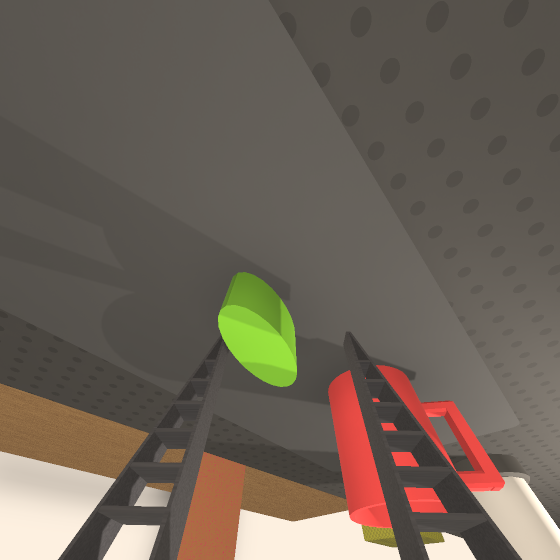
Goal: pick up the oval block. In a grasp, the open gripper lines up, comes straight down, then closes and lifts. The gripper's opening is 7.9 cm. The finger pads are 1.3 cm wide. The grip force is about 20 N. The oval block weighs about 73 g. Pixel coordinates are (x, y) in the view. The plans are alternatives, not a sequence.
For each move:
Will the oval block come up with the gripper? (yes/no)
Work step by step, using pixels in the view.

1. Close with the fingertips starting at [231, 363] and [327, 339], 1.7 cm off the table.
Way in: clear.
The fingers overlap it by 1.7 cm from their tips.
Width at the pads: 3.2 cm
Once gripped, the pads press on it about 10° from head-on.
Weight: about 73 g
Center of mass: [263, 331], 2.4 cm horizontally from the middle of where it's gripped
The pads can hold that.
Answer: yes

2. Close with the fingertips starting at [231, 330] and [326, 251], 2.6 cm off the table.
Way in: a finger hits the oval block at [237, 345].
Answer: no

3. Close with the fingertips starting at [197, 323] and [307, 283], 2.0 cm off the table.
Way in: clear.
The fingers overlap it by 1.5 cm from their tips.
Width at the pads: 3.1 cm
Once gripped, the pads press on it about 15° from head-on.
Weight: about 73 g
Center of mass: [263, 331], 2.8 cm horizontally from the middle of where it's gripped
The pads can hold that.
Answer: yes
